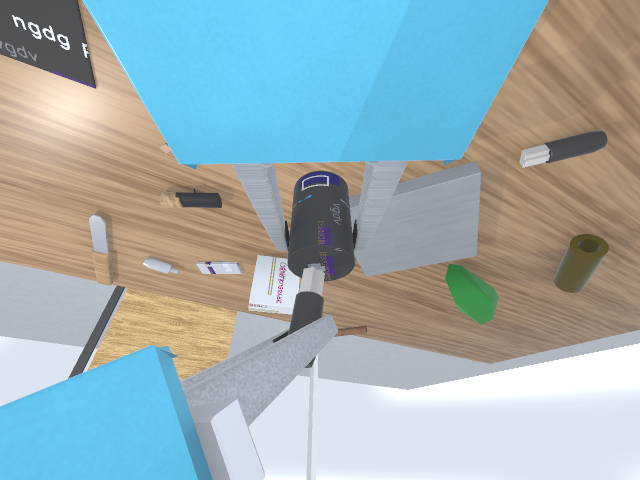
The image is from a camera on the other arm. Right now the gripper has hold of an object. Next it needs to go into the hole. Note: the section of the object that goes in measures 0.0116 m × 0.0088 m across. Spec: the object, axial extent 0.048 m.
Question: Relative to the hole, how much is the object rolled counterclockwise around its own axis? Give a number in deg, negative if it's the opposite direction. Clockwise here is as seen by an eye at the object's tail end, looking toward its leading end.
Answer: 23

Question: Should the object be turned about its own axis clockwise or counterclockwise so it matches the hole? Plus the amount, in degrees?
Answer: Clockwise, 23°

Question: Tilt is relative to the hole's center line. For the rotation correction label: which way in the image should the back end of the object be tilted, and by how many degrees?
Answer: Right, 7°

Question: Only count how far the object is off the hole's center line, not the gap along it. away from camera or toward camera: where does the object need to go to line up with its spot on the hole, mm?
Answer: away from camera, 4.6 mm
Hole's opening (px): (315, 269)
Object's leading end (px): (314, 272)
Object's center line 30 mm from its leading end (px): (305, 325)
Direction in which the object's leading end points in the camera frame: [0.13, -0.80, 0.59]
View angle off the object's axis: 61°
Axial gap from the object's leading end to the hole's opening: 5.1 mm
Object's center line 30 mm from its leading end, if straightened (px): (313, 325)
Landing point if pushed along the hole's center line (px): (314, 265)
